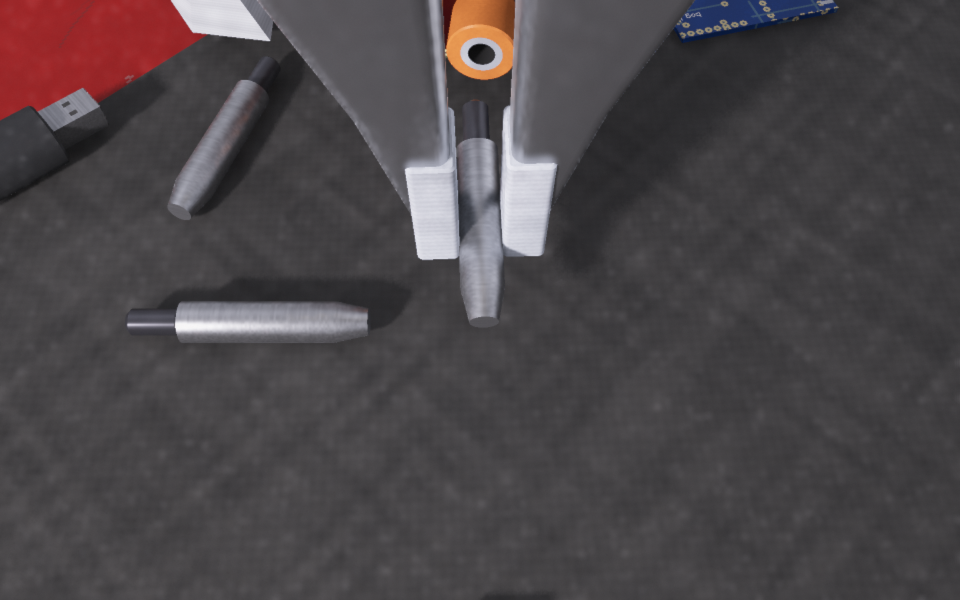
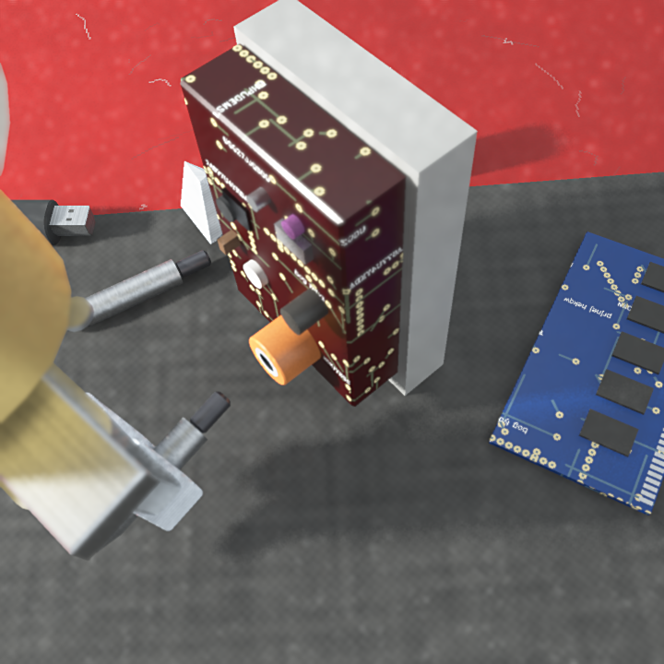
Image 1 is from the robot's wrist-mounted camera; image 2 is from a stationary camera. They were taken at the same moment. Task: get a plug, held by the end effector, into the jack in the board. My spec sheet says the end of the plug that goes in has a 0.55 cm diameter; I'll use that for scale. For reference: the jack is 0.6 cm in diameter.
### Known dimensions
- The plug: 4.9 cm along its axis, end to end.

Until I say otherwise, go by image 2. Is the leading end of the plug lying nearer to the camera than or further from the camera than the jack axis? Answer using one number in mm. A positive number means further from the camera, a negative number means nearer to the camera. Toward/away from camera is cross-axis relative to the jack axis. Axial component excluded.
+1.1

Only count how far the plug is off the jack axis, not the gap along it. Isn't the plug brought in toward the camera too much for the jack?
No

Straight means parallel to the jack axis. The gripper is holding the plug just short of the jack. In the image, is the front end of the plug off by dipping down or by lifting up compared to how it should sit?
up

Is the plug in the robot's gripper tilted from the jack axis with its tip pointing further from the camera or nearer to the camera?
nearer

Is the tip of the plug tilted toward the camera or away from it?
toward

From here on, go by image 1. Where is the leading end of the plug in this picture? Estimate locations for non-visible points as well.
(475, 105)

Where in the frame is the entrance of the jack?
(481, 54)

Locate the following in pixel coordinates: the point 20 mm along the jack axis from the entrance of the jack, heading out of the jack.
(472, 122)

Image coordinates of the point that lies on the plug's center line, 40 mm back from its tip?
(482, 278)

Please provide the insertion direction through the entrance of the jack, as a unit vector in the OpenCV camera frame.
[0.09, -0.85, 0.52]

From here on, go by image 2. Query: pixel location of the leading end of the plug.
(224, 396)

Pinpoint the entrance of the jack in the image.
(266, 362)

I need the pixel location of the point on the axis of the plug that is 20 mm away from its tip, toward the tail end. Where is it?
(170, 455)

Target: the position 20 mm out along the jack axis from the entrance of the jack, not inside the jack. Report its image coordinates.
(205, 408)

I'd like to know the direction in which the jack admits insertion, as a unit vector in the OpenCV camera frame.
[0.76, -0.58, 0.30]

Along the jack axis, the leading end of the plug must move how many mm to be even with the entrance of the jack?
14.0 mm

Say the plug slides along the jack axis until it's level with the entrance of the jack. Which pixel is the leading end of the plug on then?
(267, 364)

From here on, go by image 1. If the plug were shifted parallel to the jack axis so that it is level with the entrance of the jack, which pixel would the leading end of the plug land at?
(481, 58)

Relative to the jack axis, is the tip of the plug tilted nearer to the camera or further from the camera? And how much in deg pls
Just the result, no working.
nearer, 8 deg

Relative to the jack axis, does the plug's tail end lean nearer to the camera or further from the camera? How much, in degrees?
further, 8 deg
